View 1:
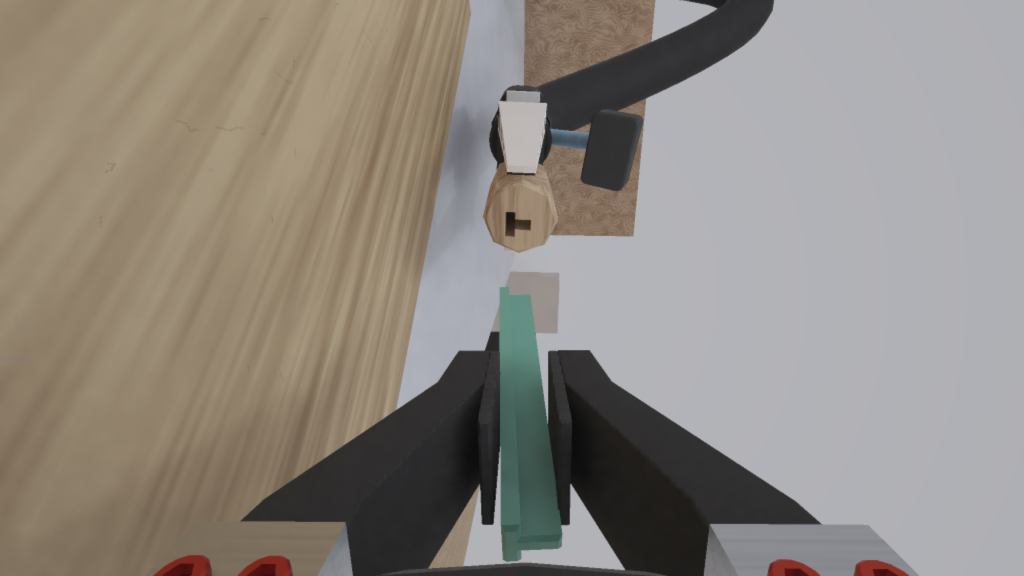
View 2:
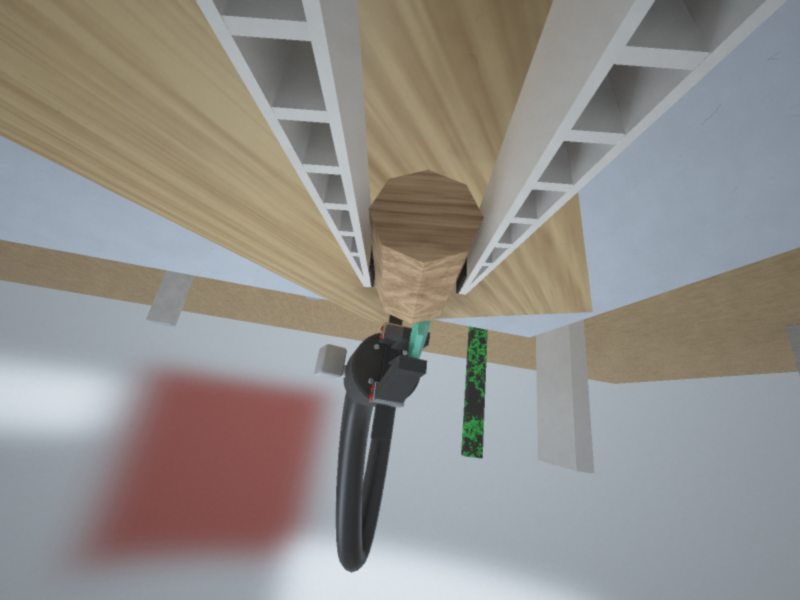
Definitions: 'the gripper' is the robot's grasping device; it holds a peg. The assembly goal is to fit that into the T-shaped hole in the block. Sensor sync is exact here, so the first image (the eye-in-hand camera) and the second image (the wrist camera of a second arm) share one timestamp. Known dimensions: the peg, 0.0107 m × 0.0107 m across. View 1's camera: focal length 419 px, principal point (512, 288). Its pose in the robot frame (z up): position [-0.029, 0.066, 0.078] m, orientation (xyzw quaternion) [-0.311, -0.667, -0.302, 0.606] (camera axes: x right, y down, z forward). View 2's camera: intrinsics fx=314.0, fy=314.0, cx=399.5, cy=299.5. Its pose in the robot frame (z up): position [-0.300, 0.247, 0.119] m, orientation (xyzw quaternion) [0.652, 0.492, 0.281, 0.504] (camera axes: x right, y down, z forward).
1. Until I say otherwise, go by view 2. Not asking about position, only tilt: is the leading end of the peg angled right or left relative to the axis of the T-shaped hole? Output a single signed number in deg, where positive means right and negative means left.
-1

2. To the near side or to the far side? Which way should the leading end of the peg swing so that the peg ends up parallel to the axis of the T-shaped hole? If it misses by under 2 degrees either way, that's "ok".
near side

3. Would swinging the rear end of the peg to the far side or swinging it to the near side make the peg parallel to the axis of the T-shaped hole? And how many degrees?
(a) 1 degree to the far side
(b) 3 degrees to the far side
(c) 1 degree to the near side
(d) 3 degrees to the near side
b

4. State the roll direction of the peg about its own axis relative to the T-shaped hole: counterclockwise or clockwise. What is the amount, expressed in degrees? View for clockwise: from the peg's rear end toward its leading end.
counterclockwise, 4 degrees

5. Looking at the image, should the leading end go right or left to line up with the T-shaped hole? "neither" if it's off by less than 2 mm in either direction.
left

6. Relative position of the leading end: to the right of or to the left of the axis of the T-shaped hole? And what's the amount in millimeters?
right, 6.0 mm

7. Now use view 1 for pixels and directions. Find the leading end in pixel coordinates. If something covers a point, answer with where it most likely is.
(515, 298)

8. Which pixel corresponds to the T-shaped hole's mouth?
(517, 224)

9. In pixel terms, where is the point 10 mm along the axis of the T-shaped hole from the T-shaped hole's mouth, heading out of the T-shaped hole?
(517, 232)

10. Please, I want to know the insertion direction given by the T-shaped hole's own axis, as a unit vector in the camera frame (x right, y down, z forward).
[0.02, -0.49, 0.87]

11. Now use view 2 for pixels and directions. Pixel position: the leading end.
(421, 327)

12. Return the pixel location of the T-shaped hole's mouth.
(419, 288)

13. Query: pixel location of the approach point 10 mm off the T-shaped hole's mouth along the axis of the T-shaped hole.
(417, 296)

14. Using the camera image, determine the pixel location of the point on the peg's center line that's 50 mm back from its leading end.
(415, 350)

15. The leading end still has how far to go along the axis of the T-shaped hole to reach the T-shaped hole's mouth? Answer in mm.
57.1 mm

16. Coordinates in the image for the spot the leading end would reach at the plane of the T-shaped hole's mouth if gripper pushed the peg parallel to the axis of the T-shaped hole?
(432, 288)

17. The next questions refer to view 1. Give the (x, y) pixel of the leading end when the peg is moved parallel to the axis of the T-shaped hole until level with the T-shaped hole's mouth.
(516, 237)

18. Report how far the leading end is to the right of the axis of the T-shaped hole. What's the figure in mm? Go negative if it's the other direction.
-0.4
